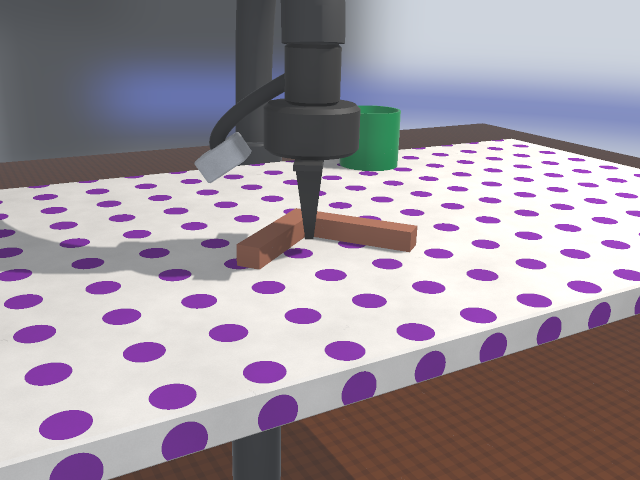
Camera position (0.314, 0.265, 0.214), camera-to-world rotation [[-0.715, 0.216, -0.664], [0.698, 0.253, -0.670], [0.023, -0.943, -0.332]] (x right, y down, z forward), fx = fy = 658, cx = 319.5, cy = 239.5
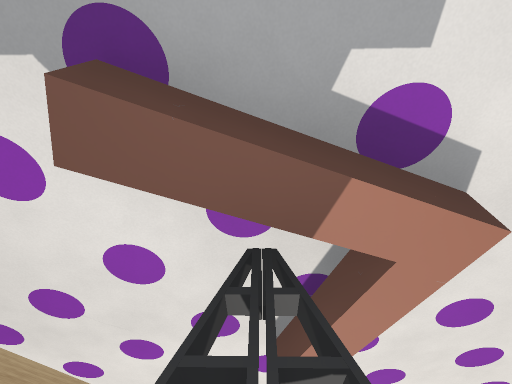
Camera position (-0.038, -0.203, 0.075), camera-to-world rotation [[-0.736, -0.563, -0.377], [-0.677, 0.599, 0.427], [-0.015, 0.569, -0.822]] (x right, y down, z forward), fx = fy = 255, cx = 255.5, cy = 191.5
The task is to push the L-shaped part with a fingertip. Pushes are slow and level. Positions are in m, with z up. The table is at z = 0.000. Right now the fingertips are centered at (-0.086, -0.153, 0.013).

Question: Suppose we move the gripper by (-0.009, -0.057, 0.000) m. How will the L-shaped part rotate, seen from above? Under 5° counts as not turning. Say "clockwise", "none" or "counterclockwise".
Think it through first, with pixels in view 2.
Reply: The push goes from (261, 255) to (431, 167).
In view 2, it goes mostly right.
The center of mass is at (318, 261). Projected to the push's height, it's at (320, 268).
The push's line passes above the center of mass.
Pushing right, above the center of mass, turns it clockwise.
Answer: clockwise

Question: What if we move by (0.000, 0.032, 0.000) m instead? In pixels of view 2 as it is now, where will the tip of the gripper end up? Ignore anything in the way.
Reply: (208, 294)

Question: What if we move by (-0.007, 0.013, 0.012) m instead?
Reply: (250, 308)
